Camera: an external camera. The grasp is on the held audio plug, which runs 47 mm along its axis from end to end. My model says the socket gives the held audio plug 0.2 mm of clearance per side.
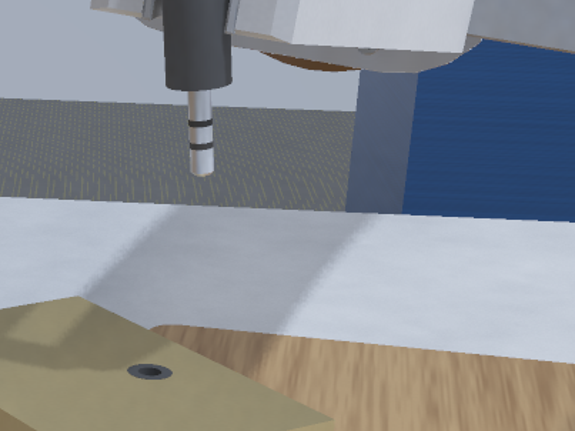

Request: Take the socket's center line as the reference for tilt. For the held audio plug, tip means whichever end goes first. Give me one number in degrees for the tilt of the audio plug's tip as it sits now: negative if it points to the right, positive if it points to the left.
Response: -7°

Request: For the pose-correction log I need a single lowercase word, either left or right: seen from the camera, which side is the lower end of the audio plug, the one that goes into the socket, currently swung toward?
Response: right
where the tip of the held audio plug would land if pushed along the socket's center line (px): (185, 389)
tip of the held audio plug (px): (202, 174)
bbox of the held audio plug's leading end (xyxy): [194, 171, 210, 176]

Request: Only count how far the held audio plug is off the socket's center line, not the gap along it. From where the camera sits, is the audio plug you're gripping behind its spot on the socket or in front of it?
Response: In front
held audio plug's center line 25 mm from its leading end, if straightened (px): (215, 9)
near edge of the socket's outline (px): (149, 375)
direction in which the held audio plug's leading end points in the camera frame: [0.11, 0.94, 0.34]
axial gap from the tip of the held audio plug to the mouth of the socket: 35.2 mm
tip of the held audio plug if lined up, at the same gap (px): (165, 161)
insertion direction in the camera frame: [-0.01, 0.94, 0.34]
